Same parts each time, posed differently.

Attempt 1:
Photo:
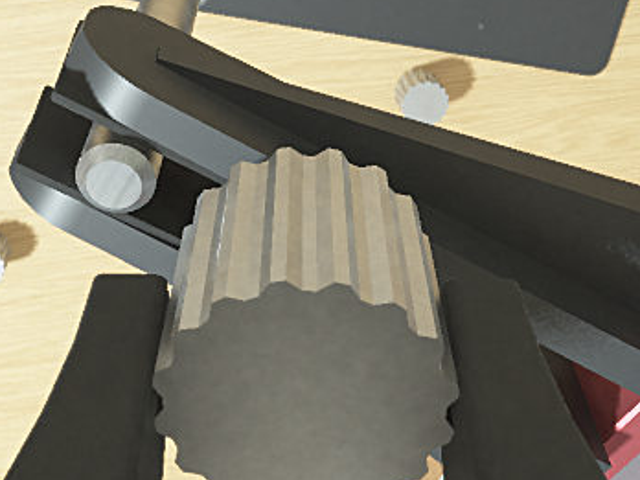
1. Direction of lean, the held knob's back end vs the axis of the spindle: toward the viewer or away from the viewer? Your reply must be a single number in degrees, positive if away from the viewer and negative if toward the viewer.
-2.8

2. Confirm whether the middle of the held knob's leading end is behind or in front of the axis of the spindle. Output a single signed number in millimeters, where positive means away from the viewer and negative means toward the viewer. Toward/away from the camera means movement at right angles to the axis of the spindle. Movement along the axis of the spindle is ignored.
1.0
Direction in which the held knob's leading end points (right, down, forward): [0.03, -0.49, 0.87]
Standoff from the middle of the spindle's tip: 6.3 mm

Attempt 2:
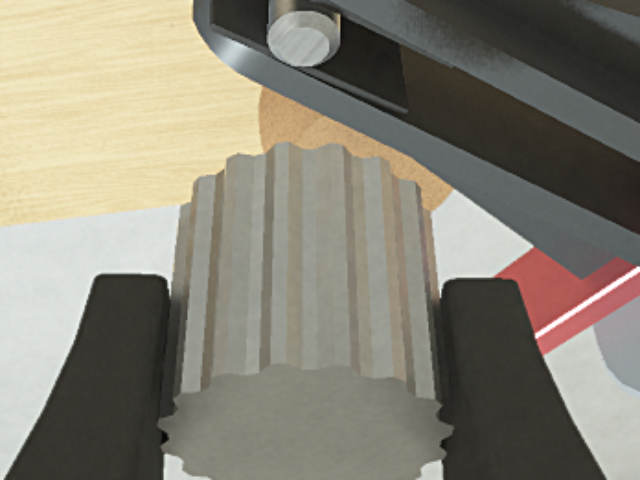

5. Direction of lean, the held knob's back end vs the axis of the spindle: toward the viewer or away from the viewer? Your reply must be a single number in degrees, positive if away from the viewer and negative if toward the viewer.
0.0

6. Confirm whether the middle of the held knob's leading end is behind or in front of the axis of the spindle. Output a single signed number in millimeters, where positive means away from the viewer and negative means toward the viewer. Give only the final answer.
0.0
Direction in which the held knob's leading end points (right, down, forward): [0.02, -0.77, 0.64]
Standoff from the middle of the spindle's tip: 25.5 mm

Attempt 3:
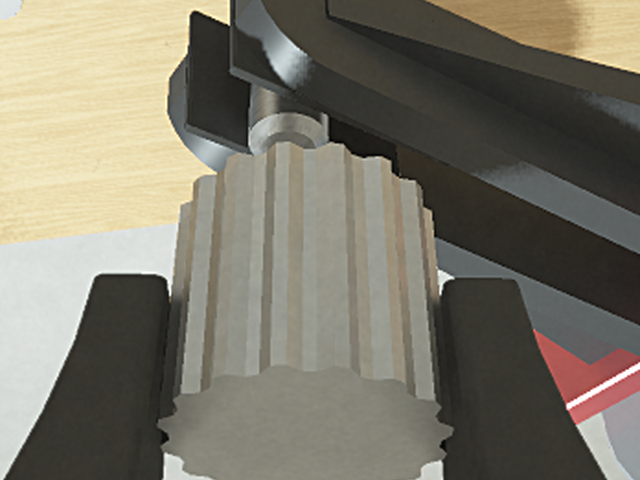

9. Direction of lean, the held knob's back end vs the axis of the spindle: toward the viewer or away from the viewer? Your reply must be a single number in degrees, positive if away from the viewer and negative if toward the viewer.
0.4

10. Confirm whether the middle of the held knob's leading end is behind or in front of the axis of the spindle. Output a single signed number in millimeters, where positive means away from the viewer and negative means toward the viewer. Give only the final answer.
0.2
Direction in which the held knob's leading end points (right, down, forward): [0.02, -0.77, 0.63]
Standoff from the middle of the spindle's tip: 9.7 mm

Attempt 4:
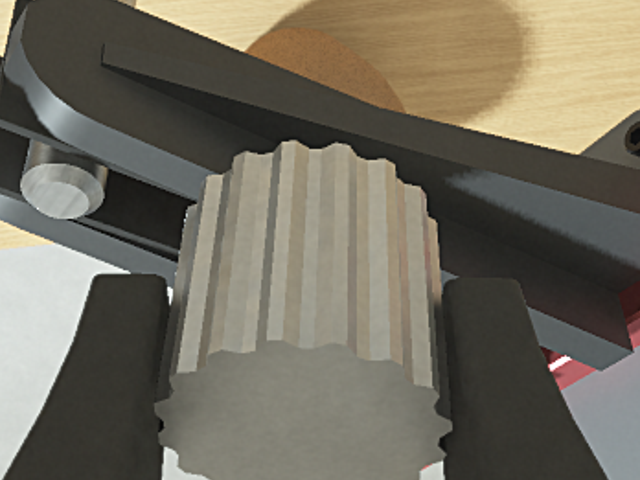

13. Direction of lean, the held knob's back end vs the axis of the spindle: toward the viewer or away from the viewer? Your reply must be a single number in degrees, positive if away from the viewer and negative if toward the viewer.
-5.0
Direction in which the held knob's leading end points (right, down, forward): [0.06, -0.70, 0.71]
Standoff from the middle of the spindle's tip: 3.8 mm

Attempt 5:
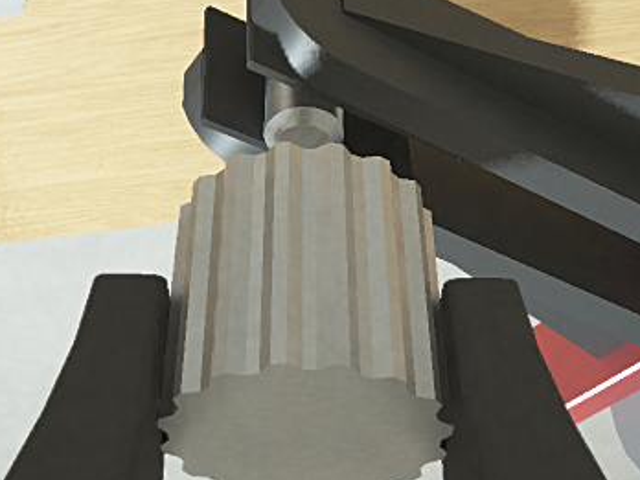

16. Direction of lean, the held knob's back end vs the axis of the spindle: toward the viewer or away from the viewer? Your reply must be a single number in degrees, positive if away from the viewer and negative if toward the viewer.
0.0

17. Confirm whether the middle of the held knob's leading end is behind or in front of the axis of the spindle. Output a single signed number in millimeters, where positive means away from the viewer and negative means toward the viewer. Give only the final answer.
0.0
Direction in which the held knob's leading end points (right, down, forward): [0.02, -0.77, 0.64]
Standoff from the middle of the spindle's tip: 10.8 mm

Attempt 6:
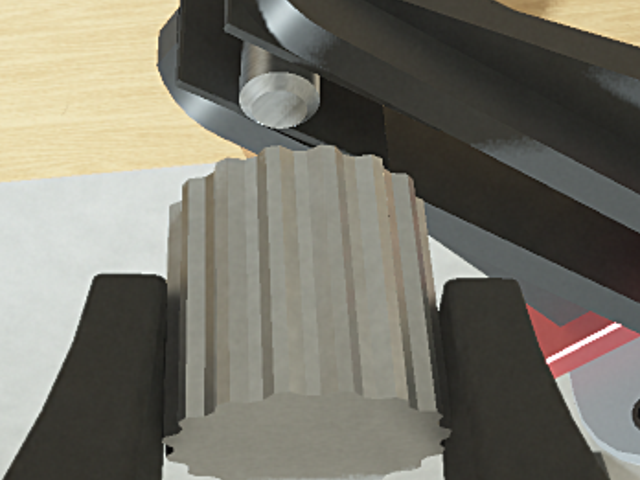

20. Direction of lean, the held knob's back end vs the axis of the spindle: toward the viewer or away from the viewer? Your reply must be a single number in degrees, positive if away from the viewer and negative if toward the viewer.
4.7

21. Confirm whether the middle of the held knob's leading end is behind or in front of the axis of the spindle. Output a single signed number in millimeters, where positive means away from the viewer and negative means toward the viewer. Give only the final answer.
0.9
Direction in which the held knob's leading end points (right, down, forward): [-0.03, -0.85, 0.53]
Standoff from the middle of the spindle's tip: 12.8 mm

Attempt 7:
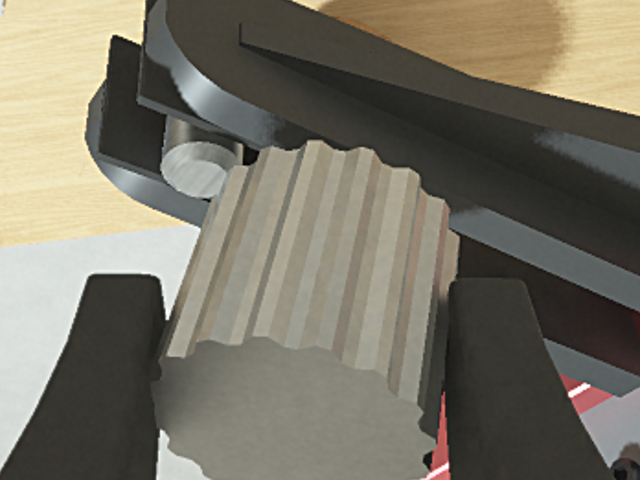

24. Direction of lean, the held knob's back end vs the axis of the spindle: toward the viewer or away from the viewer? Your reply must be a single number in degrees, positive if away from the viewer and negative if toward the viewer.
-4.9
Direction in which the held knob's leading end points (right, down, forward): [0.21, -0.69, 0.69]
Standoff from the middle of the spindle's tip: 6.7 mm

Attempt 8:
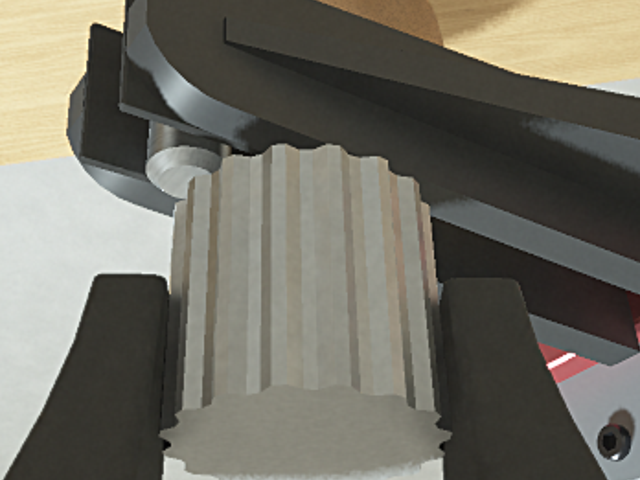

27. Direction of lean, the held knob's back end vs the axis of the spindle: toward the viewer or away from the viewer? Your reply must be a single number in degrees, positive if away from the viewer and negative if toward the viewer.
0.0

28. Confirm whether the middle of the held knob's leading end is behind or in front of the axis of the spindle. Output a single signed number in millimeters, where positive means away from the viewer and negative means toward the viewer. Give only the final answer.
-0.6
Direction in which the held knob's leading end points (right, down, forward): [0.00, -0.83, 0.56]
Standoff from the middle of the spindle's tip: 4.6 mm
